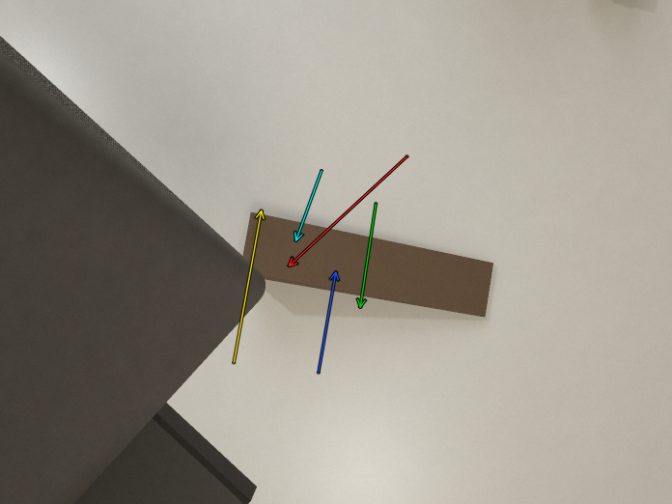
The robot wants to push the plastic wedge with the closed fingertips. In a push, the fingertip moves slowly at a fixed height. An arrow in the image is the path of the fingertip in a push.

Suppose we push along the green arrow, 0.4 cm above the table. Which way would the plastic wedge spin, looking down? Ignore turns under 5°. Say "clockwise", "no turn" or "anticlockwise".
clockwise
